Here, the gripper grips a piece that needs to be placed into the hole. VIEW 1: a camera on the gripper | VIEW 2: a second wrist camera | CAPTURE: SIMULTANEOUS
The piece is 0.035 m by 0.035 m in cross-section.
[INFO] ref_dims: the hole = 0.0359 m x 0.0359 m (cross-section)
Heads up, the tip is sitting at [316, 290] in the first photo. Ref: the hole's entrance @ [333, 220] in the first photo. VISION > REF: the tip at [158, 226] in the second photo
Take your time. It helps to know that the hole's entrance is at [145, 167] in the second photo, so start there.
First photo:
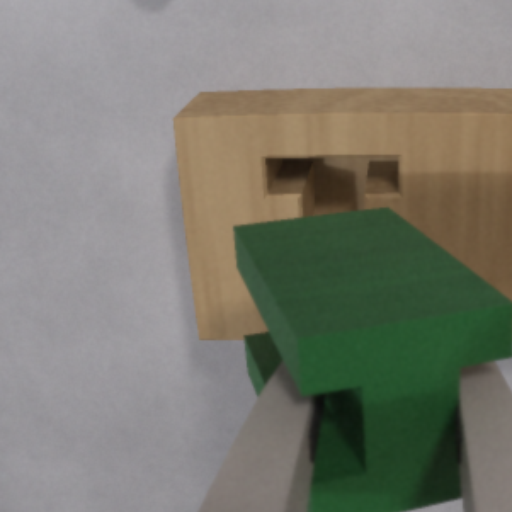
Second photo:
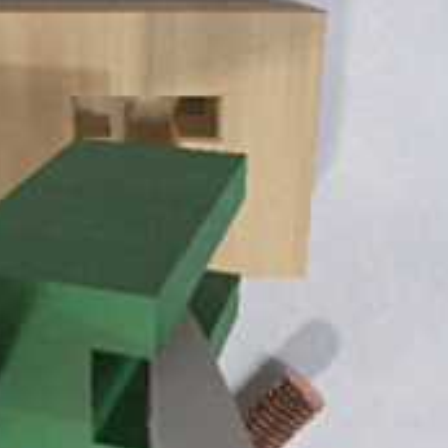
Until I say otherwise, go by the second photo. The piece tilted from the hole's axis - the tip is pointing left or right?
right

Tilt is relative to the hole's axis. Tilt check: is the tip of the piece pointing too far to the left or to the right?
right

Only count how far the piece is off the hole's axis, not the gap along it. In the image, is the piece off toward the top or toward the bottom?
Bottom

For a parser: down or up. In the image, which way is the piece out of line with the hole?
down

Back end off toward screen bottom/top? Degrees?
Toward screen bottom, 5.5°

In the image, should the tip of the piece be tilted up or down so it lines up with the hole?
down

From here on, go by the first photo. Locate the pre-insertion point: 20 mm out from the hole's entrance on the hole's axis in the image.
[326, 250]

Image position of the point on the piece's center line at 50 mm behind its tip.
[388, 388]

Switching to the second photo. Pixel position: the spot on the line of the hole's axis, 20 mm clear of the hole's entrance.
[150, 188]

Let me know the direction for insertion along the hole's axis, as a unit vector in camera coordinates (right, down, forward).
[0.00, -0.33, 0.95]

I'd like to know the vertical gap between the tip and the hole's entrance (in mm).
45.0 mm

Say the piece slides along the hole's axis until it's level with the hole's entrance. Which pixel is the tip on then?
[145, 172]

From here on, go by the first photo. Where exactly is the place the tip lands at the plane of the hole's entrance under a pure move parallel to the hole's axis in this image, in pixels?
[333, 216]

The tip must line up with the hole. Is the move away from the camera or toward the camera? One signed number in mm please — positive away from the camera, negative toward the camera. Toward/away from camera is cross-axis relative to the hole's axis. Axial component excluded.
1.1
